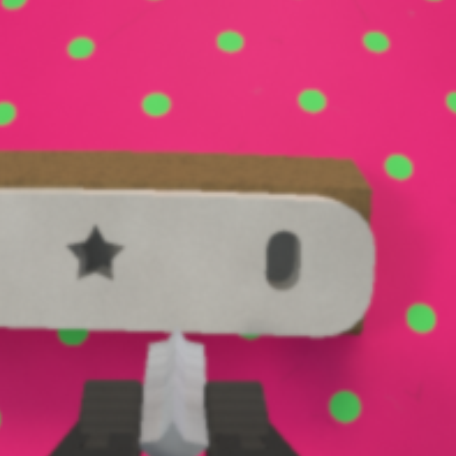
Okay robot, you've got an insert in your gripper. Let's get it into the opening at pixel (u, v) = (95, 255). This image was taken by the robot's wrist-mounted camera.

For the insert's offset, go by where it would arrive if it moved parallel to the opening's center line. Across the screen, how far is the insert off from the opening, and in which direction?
16.6 mm to the right

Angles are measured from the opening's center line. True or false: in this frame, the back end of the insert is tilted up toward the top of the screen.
False

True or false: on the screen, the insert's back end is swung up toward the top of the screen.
False

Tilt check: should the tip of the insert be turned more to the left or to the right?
right

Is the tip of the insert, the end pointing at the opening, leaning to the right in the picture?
No

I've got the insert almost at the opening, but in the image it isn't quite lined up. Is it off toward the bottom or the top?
bottom
